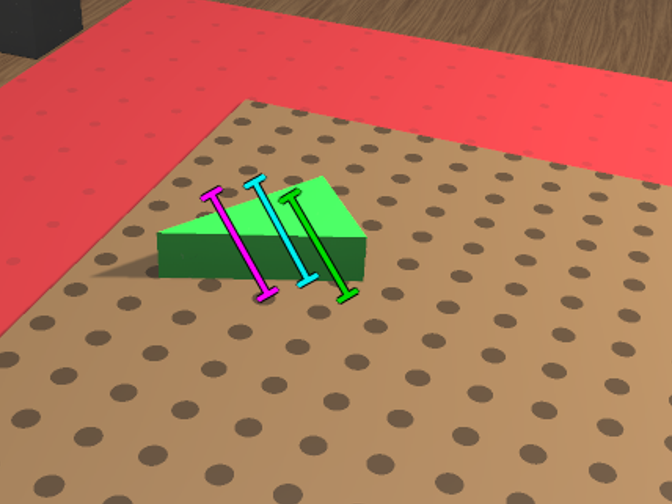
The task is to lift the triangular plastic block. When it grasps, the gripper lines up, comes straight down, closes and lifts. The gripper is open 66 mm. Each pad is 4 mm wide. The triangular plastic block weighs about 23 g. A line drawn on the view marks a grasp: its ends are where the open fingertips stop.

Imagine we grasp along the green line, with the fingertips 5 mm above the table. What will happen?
It's held firmly, and lifts cleanly.
